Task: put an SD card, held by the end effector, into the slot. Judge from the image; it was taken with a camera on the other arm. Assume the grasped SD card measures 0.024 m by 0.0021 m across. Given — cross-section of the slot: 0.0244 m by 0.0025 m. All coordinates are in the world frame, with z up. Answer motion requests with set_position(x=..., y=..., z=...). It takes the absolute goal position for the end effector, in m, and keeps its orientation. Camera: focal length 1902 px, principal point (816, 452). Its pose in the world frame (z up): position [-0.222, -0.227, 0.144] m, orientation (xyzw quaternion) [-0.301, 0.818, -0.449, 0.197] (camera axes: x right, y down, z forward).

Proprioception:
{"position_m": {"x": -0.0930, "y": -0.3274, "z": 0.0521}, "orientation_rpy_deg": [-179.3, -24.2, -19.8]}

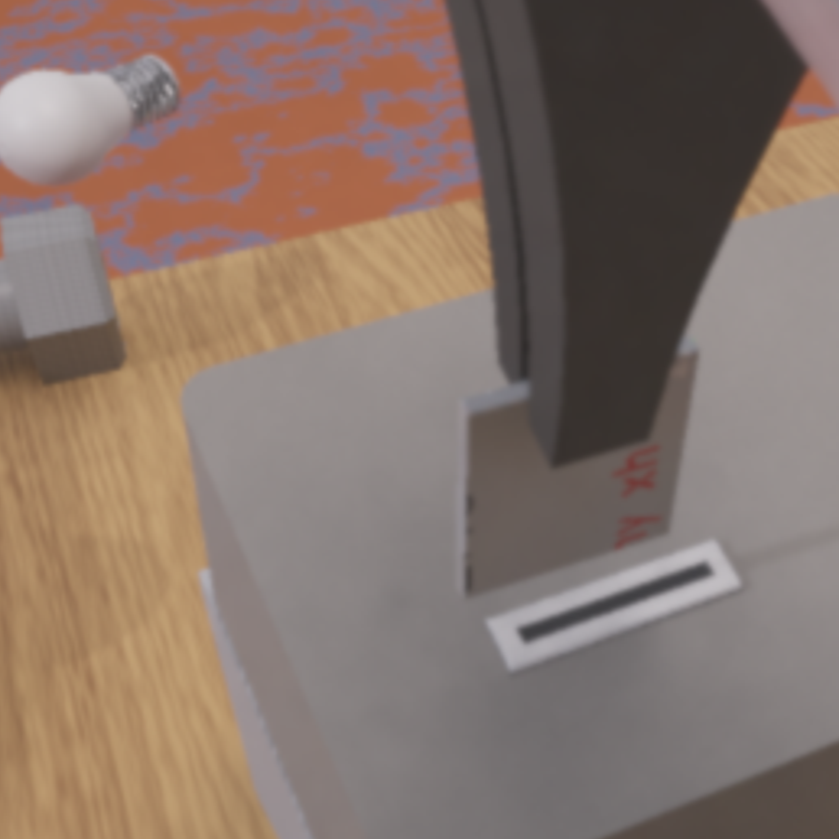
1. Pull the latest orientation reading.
[-179.3, -24.2, -19.8]

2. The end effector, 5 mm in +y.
set_position(x=-0.0930, y=-0.3224, z=0.0521)
